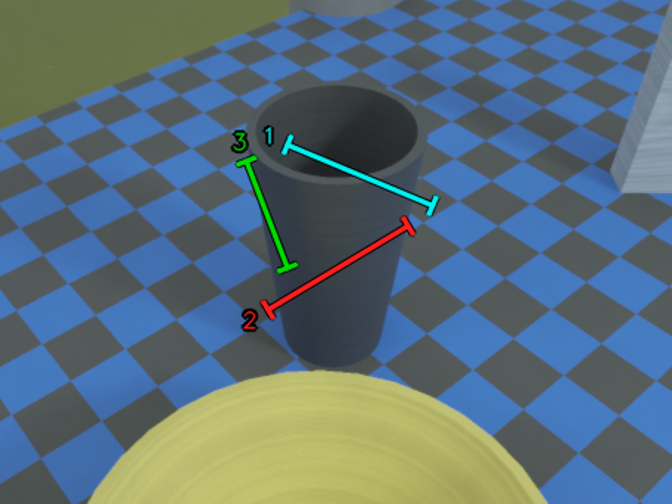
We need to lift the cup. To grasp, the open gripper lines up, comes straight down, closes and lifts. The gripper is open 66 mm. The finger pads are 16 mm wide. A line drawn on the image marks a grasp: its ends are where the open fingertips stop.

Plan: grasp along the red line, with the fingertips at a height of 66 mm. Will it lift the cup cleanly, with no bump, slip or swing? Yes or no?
No
